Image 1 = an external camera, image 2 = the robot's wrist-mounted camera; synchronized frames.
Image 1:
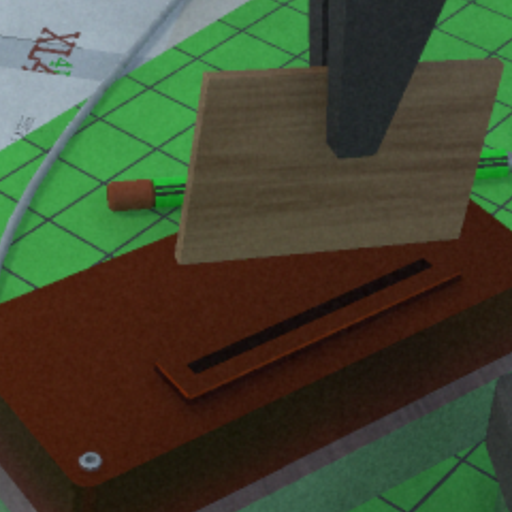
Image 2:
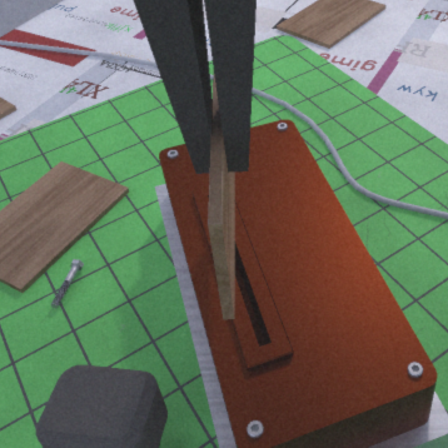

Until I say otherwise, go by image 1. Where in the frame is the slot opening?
(314, 313)
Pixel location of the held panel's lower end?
(320, 248)
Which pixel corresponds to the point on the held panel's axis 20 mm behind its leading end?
(337, 167)
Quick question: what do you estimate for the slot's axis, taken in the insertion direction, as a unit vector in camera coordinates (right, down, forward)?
[-0.05, 0.79, 0.61]
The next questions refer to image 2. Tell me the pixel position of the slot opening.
(235, 260)
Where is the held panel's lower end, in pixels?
(229, 221)
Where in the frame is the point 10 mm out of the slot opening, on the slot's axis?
(232, 239)
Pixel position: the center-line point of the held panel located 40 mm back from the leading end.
(218, 127)
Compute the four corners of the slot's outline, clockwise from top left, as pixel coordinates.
(207, 195), (217, 192), (271, 342), (259, 346)
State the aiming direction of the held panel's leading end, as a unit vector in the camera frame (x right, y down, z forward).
[-0.02, 0.68, 0.73]
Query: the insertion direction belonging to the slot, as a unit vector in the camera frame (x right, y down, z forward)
[0.04, 0.76, 0.64]
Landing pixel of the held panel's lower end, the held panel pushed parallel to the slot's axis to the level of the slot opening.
(236, 260)
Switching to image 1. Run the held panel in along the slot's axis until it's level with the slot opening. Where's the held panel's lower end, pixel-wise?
(314, 313)
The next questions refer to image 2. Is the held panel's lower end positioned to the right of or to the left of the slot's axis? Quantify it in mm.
0 mm
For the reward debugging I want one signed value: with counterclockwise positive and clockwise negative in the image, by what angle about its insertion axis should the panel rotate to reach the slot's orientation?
15°
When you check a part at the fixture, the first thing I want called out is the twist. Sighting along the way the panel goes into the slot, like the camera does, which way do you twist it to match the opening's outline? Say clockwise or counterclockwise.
counterclockwise
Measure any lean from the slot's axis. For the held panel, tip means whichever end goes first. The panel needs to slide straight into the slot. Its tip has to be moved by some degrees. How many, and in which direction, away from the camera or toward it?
8 degrees, toward the camera.
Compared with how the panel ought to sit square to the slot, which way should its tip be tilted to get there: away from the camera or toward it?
Toward it
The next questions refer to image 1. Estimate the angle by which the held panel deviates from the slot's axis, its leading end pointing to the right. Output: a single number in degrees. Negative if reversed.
-5
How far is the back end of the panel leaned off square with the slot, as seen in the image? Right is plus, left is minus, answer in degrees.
5°
